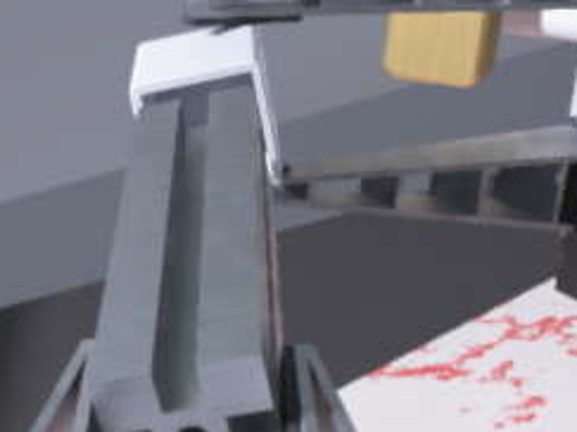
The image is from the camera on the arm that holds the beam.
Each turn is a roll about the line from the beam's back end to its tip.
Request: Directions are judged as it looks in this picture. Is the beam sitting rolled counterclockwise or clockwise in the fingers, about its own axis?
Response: Counterclockwise

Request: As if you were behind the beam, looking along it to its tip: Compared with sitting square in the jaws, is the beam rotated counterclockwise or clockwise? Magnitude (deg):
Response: 14° counterclockwise

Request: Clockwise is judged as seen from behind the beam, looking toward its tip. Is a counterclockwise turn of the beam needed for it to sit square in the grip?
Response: No
